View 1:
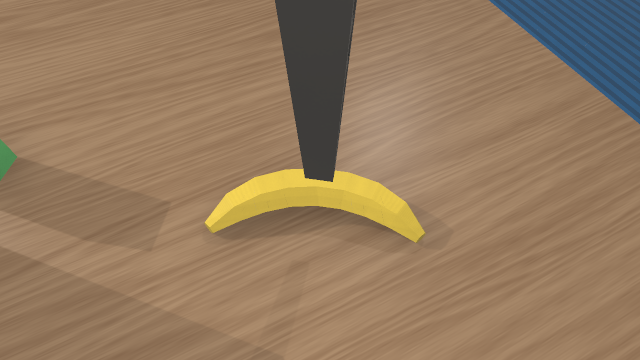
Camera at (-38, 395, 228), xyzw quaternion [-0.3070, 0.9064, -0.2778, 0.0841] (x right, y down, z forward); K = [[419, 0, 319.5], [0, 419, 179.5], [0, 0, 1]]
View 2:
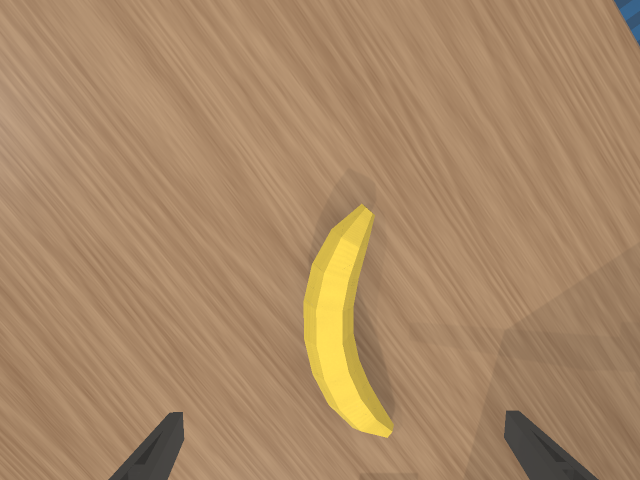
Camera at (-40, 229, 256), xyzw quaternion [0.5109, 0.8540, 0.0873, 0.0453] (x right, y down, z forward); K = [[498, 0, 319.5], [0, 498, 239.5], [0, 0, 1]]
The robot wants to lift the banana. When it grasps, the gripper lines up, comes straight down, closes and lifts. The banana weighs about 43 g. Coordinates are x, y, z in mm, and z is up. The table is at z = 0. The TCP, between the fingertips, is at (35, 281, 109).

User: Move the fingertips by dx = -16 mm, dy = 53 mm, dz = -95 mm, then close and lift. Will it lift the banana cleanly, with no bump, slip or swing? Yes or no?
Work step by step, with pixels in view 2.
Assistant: Open fingertips: (336, 341) and (537, 340)
Their height above the table: 14 mm
Way in: a finger hits the banana at (328, 344).
Answer: No

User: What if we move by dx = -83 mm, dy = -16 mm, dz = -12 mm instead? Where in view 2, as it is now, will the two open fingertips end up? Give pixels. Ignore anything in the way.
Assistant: (258, 172) and (587, 172)

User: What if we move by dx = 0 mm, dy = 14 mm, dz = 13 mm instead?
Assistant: (213, 469) and (558, 466)

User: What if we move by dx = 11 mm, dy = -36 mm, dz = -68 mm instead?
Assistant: (138, 327) and (368, 327)

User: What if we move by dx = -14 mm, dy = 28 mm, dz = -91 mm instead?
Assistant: (292, 326) and (499, 325)

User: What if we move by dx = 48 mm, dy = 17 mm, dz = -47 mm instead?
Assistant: (198, 470) and (437, 468)

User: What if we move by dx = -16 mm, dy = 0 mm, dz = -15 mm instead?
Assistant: (214, 363) and (513, 362)
